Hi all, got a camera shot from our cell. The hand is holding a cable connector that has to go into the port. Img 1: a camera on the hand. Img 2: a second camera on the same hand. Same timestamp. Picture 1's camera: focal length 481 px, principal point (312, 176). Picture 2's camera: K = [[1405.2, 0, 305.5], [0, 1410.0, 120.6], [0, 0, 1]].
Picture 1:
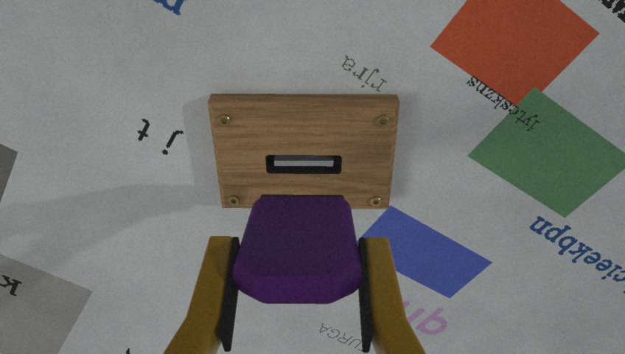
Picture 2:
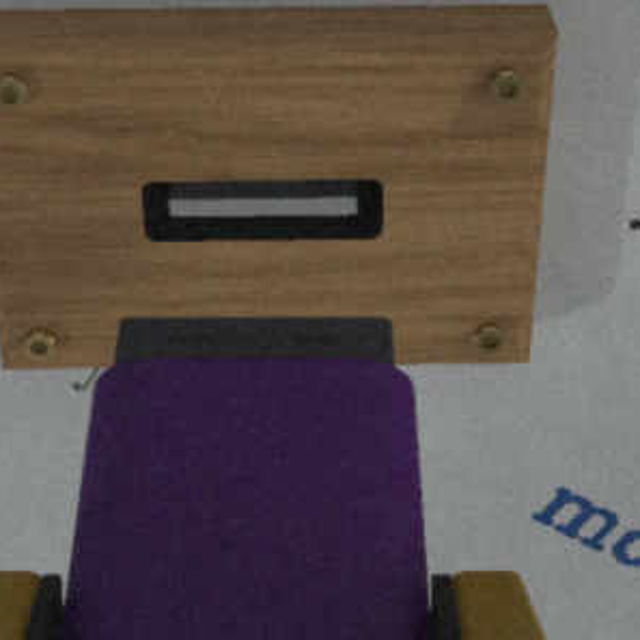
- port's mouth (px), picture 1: (303, 164)
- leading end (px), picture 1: (302, 205)
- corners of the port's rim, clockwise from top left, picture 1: (265, 154), (342, 155), (341, 174), (266, 173)
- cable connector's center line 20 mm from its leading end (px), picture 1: (300, 233)
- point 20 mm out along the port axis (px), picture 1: (301, 197)
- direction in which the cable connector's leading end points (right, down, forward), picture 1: [0.01, -0.34, 0.94]
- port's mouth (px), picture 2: (263, 211)
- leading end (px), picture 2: (256, 339)
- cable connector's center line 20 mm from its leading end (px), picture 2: (250, 520)
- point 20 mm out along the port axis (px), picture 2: (259, 317)
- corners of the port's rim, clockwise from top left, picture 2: (140, 181), (384, 179), (382, 239), (145, 242)
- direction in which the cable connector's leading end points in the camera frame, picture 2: [0.00, -0.68, 0.74]
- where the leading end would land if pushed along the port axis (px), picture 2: (260, 210)
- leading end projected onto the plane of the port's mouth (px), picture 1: (304, 164)
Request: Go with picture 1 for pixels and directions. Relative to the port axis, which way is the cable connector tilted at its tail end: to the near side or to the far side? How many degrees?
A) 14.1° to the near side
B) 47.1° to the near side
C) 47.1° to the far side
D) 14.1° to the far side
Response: A
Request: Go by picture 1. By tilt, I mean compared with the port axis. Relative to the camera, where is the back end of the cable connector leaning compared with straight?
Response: Toward the camera
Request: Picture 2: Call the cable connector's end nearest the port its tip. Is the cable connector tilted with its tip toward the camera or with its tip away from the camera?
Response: It's tilted 14.1° with its tip toward the camera.
